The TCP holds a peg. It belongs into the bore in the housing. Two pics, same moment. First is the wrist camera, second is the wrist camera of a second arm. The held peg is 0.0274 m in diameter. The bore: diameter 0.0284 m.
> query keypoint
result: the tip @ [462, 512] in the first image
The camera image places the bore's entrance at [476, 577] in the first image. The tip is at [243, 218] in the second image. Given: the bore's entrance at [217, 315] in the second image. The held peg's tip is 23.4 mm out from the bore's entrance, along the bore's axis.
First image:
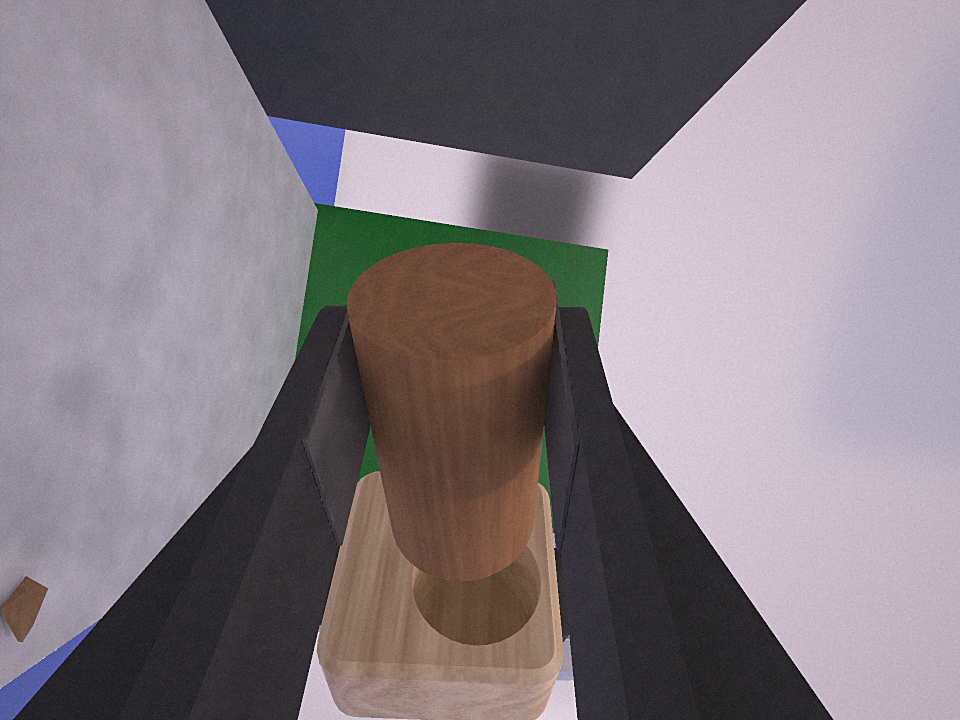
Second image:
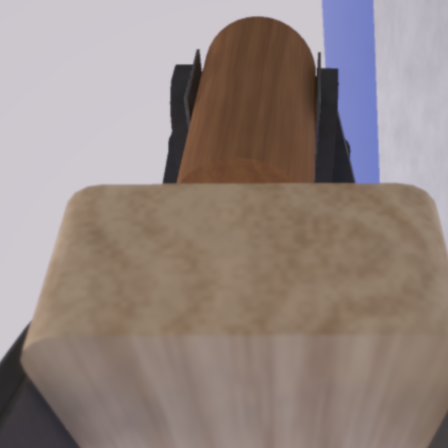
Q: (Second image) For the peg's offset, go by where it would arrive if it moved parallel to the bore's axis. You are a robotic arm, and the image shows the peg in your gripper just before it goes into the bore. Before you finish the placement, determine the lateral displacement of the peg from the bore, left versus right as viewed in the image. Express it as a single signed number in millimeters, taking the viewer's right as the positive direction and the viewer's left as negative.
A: +3.7 mm
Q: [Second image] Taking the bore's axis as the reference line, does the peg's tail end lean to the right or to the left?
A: right
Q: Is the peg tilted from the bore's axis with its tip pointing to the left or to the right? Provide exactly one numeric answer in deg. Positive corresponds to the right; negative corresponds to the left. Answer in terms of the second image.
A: -3.2
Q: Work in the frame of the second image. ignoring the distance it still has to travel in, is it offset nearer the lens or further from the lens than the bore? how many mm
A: nearer the lens, 1.1 mm
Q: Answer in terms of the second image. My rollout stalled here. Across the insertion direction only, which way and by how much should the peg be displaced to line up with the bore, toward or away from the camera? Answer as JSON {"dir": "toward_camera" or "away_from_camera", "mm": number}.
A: {"dir": "away_from_camera", "mm": 1.1}
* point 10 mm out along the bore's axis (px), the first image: [478, 553]
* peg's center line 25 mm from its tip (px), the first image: [458, 424]
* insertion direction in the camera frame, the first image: [-0.05, 0.76, 0.65]
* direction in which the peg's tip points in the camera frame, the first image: [0.01, 0.76, 0.65]
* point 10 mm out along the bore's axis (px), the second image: [220, 272]
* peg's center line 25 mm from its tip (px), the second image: [252, 140]
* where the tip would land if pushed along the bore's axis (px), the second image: [239, 313]
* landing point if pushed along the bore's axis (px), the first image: [459, 573]
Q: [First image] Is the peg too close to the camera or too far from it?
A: Too far
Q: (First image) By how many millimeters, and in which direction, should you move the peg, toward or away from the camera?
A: 0.6 mm toward the camera
